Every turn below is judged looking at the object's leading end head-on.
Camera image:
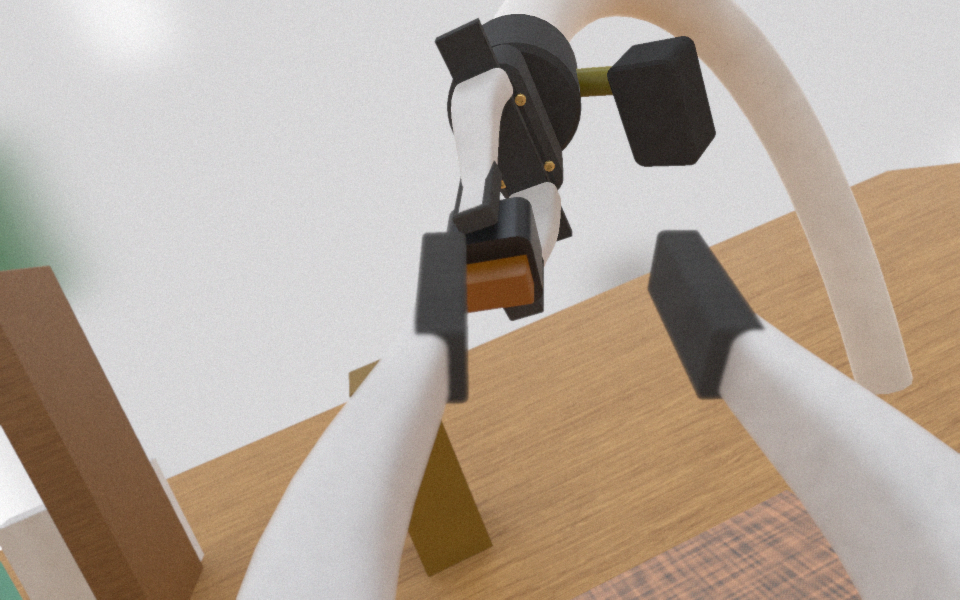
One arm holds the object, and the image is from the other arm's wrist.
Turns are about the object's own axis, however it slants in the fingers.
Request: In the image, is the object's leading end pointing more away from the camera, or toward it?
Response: toward
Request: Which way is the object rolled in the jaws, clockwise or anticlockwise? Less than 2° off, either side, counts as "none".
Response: clockwise
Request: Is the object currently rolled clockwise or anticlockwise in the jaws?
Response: clockwise
